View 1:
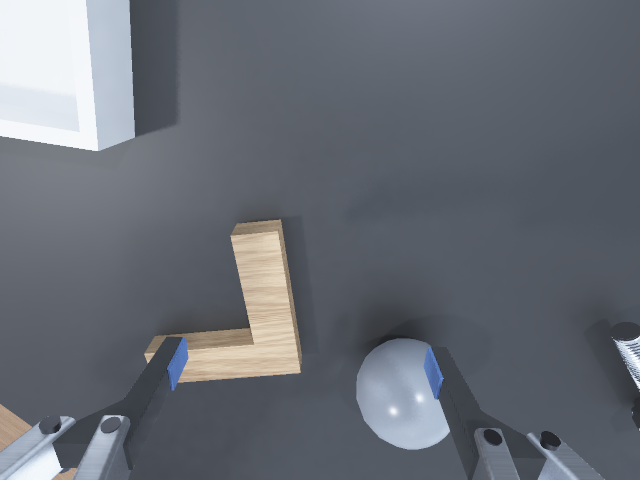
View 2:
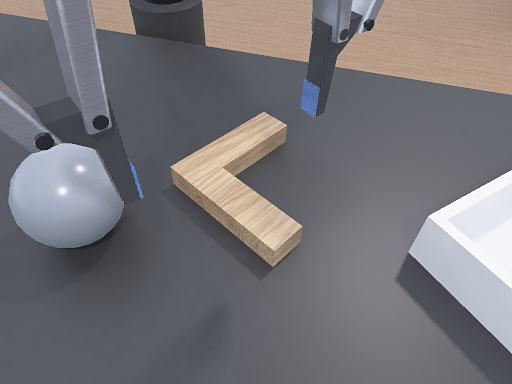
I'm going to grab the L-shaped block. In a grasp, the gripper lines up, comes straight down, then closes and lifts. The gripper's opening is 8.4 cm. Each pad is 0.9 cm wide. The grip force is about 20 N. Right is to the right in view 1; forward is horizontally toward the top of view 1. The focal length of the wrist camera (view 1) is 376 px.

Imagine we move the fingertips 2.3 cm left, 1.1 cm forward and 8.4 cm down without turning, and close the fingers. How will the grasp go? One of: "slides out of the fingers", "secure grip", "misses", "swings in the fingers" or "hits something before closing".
secure grip

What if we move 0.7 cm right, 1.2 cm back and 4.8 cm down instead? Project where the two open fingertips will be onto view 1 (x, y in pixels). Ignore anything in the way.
(237, 299) and (410, 306)

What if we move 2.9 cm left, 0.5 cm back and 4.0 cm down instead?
(152, 297) and (337, 304)

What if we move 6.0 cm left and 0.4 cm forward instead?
(13, 337) and (255, 346)

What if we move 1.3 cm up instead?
(174, 374) and (435, 383)
